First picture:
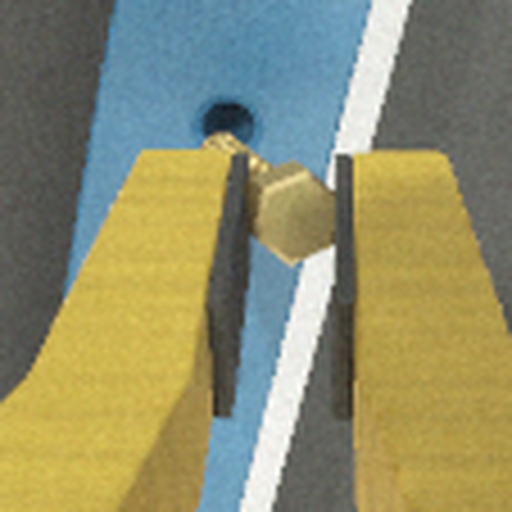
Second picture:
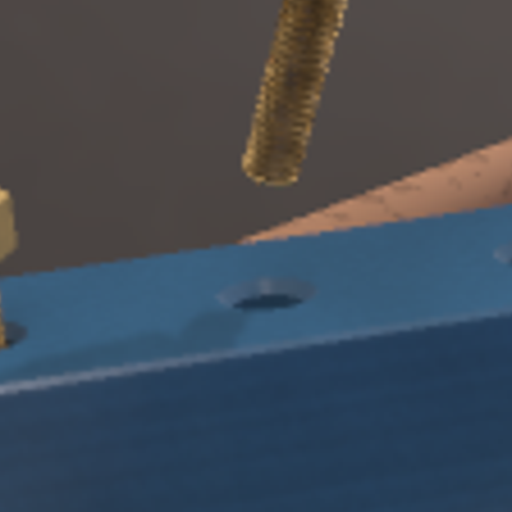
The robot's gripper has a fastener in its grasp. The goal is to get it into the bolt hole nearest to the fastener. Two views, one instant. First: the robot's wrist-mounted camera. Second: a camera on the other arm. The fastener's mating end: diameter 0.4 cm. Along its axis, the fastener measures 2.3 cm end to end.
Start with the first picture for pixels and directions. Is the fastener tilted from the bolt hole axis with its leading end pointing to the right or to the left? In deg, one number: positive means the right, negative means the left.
-17
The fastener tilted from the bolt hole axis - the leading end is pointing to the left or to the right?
Left
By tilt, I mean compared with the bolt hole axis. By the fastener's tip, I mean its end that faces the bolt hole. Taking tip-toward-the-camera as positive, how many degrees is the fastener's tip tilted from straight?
-14 degrees
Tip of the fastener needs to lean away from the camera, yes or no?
No
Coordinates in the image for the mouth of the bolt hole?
(227, 129)
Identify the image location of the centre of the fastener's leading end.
(219, 154)
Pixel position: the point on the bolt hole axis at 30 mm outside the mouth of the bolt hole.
(193, 270)
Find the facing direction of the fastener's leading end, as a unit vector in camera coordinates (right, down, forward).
[-0.36, -0.24, 0.90]
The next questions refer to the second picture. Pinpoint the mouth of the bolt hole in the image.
(267, 293)
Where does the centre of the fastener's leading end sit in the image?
(269, 172)
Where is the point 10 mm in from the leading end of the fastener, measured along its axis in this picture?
(305, 34)
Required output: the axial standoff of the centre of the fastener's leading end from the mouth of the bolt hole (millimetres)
8 mm
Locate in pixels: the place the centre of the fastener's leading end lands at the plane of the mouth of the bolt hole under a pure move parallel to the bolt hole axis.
(276, 291)
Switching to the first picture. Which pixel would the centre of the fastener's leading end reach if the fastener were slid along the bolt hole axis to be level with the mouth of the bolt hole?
(227, 122)
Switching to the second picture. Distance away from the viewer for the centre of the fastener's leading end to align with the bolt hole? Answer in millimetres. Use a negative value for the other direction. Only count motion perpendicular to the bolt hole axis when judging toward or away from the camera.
0
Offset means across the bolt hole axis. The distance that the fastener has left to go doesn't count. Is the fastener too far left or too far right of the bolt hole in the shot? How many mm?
Right, 1 mm
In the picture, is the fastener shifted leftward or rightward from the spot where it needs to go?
It's shifted rightward.
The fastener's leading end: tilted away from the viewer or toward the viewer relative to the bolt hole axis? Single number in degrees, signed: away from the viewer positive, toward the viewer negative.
+14
